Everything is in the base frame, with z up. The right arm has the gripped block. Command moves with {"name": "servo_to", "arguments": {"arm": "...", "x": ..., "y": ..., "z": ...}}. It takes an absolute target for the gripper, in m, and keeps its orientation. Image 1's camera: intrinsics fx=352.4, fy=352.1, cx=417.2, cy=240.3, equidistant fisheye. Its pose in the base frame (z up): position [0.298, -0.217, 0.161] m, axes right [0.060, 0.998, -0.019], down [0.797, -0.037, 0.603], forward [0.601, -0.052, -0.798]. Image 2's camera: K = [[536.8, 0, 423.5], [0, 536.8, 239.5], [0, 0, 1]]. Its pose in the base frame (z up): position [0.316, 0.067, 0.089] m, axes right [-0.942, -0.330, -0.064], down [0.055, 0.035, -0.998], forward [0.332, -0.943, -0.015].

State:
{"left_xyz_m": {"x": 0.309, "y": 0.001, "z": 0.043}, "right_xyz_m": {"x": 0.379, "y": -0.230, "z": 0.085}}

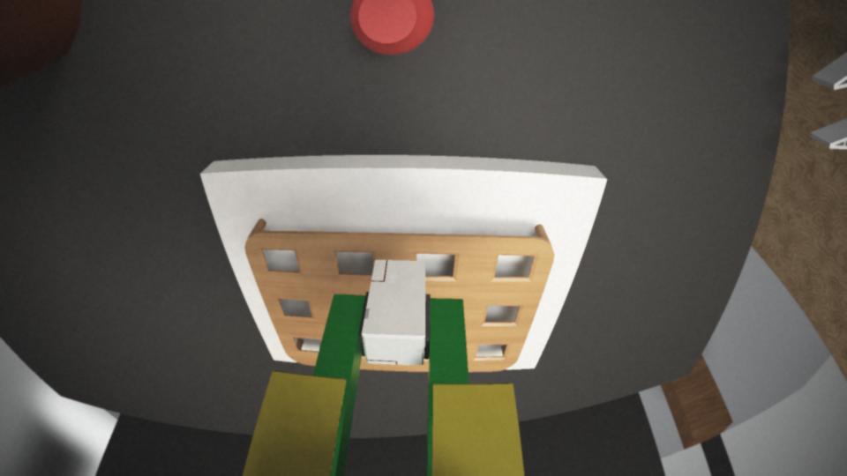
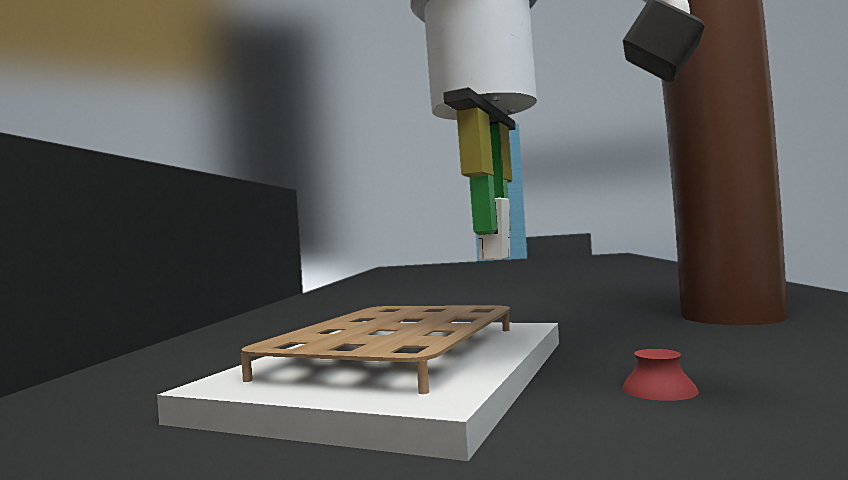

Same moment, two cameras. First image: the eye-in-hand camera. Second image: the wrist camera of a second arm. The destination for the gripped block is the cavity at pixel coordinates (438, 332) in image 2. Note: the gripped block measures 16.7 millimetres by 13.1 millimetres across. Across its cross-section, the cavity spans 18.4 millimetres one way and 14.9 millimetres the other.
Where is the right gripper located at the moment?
{"x": 0.379, "y": -0.230, "z": 0.085}
